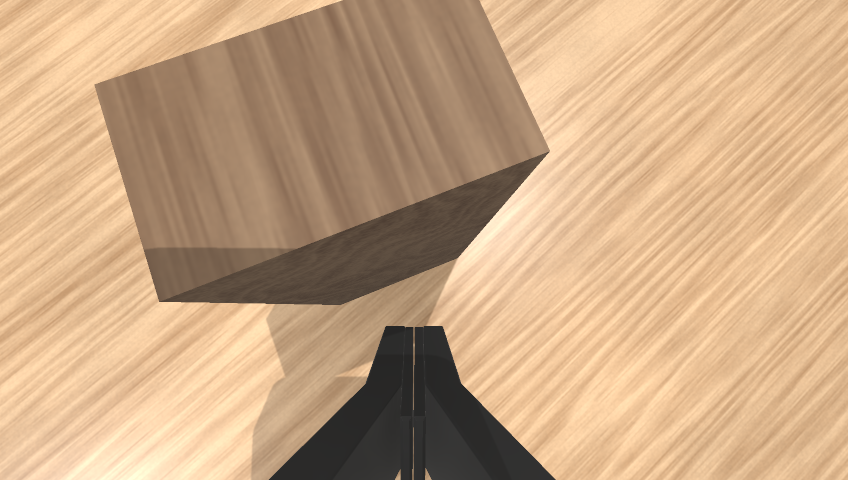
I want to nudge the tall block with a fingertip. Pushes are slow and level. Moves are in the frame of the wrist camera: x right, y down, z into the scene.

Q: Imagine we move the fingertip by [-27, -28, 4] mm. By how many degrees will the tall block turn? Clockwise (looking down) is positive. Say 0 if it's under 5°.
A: 54

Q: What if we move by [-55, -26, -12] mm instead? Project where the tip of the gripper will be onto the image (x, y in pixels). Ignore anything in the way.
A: [133, 246]
